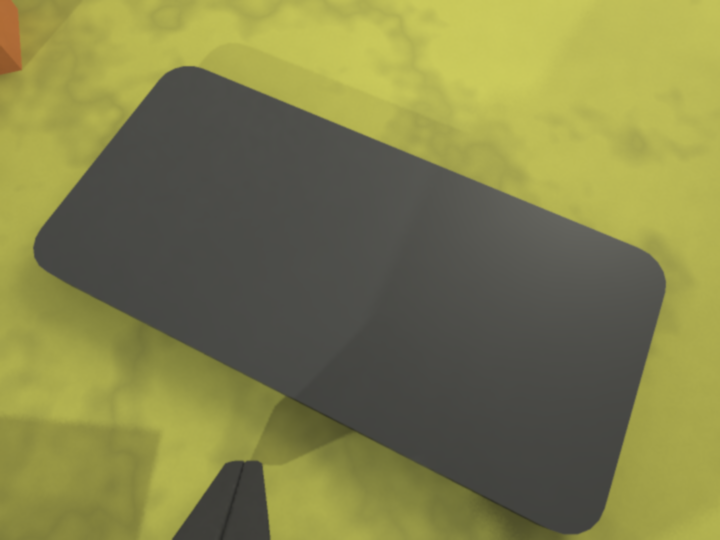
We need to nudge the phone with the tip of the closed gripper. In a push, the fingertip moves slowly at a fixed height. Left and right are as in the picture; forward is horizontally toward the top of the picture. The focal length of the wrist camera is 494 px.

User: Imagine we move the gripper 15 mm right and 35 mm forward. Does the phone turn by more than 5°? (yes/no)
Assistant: no
